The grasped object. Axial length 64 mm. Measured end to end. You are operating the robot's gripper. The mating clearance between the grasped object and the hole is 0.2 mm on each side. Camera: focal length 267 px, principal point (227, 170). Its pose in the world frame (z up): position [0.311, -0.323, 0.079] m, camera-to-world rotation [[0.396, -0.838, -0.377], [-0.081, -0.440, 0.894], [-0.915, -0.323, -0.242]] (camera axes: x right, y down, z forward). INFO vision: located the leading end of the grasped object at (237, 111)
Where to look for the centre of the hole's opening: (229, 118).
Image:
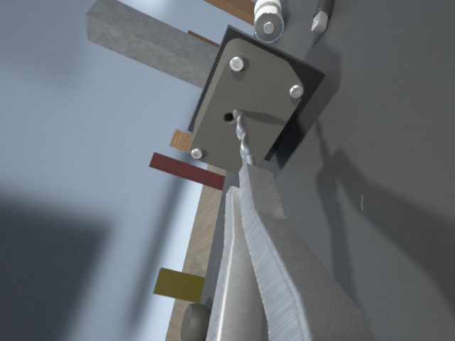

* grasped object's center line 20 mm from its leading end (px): (243, 136)
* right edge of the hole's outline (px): (235, 118)
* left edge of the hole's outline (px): (224, 118)
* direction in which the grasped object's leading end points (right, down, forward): [-0.11, -0.76, 0.64]
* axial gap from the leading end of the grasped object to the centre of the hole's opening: 0.7 mm
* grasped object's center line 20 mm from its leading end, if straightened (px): (239, 129)
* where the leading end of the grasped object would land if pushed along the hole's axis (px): (237, 111)
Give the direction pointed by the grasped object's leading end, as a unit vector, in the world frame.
[0.35, 0.92, 0.19]
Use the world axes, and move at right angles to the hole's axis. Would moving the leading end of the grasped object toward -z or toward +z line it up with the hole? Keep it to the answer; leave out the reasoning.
+z
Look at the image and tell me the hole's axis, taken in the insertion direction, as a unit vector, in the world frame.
[0.20, 0.98, 0.00]
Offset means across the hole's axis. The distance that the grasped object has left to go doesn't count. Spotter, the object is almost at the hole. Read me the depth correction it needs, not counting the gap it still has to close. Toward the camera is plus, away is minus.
-4.0 mm
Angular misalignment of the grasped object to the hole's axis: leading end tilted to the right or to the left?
left
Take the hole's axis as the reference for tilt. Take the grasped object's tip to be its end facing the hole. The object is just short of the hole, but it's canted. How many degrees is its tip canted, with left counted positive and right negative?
+6°
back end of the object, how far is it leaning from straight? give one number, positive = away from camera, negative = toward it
+13°
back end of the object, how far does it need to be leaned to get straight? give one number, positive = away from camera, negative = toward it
-13°
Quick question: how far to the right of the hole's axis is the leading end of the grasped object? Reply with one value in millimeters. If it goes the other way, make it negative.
4.6
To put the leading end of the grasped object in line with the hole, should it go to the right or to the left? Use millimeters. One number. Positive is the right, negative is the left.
-4.6
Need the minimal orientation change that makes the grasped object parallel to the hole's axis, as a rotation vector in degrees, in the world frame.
[-11, 2, 9]
